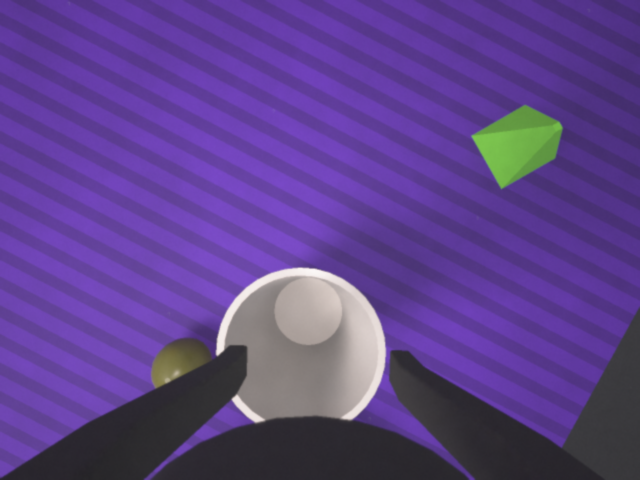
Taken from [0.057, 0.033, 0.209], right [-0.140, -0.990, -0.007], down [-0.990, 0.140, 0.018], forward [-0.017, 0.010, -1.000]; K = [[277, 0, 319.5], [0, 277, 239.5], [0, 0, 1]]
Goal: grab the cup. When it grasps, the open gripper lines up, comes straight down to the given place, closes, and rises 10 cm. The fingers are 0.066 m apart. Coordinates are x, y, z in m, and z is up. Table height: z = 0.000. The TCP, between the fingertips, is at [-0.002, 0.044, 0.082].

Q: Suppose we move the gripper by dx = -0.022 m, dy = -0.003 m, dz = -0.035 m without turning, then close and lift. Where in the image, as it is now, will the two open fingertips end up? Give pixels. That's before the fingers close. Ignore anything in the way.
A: [273, 369] and [384, 373]

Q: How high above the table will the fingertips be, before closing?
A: 0.047 m

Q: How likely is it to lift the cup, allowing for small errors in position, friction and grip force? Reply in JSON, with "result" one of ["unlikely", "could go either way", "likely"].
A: {"result": "unlikely"}

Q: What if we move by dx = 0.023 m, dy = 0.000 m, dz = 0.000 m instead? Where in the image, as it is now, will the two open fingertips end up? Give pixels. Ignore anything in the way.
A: [240, 312] and [382, 317]

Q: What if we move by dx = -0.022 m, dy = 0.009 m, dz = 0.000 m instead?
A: [235, 411] and [376, 416]
